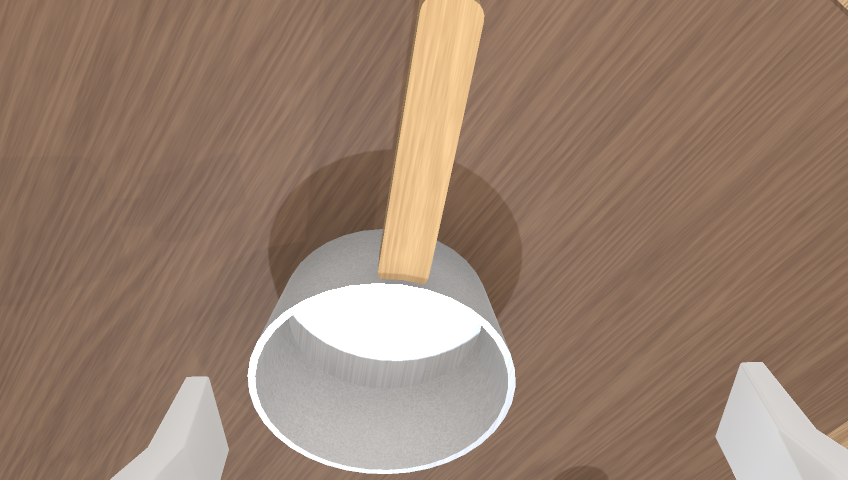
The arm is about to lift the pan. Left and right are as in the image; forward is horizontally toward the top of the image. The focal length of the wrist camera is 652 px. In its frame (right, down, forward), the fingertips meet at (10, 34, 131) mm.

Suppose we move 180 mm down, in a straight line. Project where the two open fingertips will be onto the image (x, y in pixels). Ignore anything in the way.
(321, 90) and (557, 85)

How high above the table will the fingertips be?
6 mm

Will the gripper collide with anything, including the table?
No
